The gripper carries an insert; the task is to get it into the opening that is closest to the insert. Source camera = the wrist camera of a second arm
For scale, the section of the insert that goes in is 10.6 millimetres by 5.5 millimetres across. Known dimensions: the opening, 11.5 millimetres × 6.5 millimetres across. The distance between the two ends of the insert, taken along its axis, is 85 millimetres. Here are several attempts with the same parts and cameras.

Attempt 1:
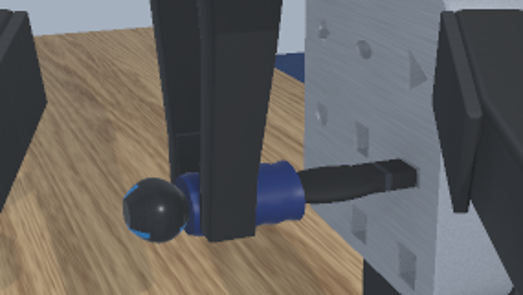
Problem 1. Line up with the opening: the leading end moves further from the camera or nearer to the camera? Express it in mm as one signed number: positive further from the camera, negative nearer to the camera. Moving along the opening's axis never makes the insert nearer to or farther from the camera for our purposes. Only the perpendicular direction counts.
0.0

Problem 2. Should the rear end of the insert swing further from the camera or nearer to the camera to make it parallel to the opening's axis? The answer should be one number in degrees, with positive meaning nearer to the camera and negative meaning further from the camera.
0
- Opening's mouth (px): (409, 172)

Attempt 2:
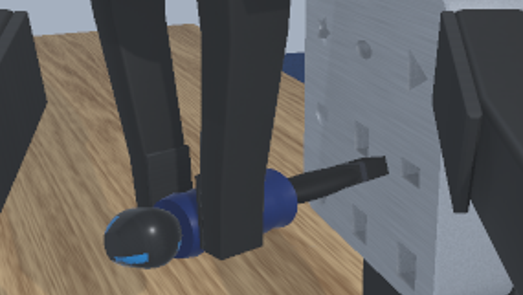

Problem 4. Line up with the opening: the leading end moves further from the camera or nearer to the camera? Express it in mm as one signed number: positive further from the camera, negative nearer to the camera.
1.5

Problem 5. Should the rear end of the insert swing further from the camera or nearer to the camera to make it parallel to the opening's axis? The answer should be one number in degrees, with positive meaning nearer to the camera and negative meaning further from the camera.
-15
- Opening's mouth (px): (409, 172)
